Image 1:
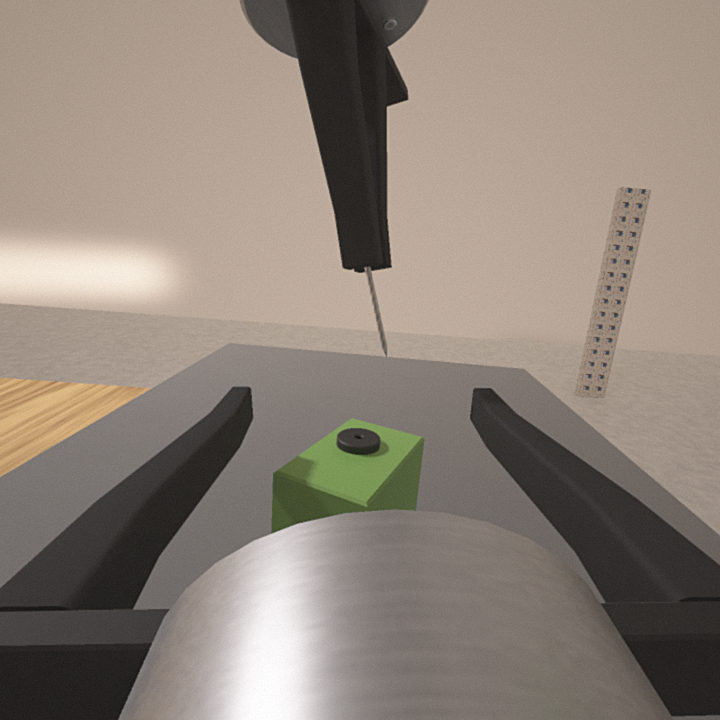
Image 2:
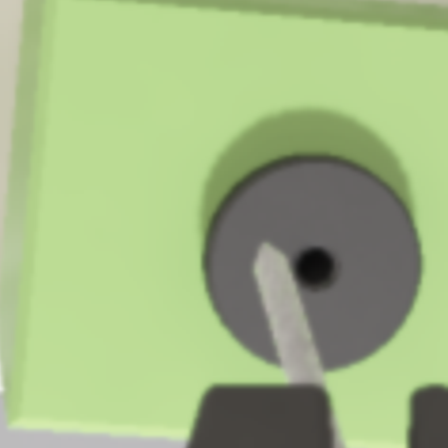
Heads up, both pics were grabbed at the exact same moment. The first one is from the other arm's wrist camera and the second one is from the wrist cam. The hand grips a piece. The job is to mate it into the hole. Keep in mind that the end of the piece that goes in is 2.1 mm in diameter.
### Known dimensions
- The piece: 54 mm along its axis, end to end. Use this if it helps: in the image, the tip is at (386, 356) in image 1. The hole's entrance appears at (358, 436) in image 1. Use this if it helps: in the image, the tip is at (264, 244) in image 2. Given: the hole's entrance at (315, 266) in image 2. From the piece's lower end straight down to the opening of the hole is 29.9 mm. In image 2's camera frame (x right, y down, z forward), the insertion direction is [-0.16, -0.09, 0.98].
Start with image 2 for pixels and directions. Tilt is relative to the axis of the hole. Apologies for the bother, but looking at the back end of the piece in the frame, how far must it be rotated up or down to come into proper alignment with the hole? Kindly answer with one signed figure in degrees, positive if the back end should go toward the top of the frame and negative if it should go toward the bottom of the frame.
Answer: +18°
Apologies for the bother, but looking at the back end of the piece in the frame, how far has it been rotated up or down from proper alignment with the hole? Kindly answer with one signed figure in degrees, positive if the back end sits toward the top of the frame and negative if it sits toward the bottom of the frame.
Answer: -18°
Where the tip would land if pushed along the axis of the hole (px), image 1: (379, 432)
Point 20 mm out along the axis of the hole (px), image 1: (363, 385)
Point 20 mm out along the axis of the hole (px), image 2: (357, 307)
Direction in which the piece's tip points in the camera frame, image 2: [-0.16, -0.39, 0.91]
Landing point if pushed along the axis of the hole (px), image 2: (215, 192)
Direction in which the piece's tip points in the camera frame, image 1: [0.22, 0.97, 0.14]
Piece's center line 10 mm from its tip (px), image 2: (286, 315)
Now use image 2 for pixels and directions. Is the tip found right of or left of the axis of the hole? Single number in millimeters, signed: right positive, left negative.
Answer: -7
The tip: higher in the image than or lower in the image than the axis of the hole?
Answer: Higher
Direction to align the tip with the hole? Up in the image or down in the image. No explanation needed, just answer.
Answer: Down
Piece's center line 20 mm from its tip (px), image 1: (375, 302)
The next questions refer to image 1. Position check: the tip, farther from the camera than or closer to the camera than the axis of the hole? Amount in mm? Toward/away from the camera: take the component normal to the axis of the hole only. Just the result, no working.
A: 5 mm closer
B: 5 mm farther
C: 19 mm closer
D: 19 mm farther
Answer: B
